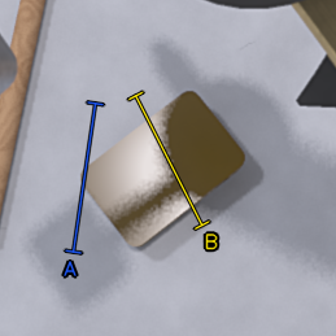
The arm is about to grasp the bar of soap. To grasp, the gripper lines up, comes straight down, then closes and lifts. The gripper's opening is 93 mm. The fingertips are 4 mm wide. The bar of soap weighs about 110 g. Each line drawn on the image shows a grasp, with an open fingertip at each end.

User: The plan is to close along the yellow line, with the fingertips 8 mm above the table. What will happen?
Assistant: It's held firmly, and lifts cleanly.
